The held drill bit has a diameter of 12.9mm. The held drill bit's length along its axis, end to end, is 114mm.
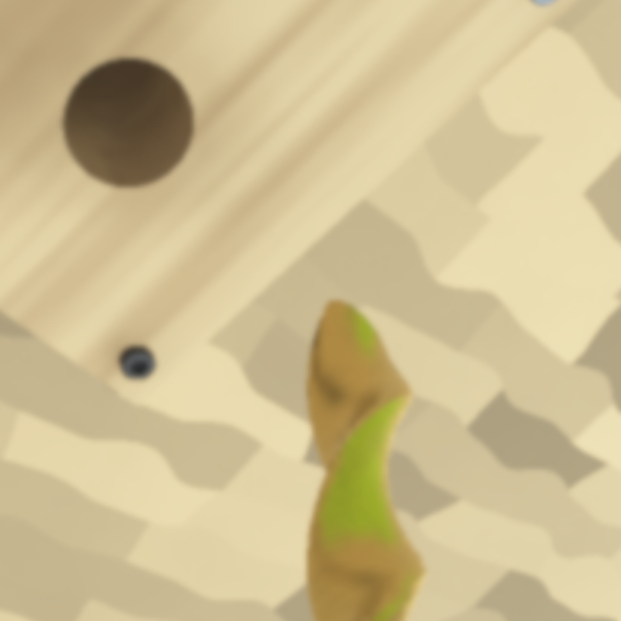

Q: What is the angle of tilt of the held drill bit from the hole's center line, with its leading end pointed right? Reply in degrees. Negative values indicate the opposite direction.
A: 13

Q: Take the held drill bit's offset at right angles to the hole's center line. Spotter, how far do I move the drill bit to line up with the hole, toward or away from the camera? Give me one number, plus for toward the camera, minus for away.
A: +23.0 mm

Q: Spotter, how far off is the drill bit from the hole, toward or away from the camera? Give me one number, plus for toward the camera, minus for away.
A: -23.0 mm

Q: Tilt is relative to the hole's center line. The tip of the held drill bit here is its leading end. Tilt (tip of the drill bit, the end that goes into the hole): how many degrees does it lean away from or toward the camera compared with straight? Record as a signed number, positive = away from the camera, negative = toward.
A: 16°
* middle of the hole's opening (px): x=129, y=125
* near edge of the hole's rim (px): x=100, y=63
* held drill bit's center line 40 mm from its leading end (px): x=365, y=552
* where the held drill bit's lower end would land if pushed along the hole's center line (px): x=309, y=233
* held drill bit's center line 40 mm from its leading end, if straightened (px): x=468, y=594
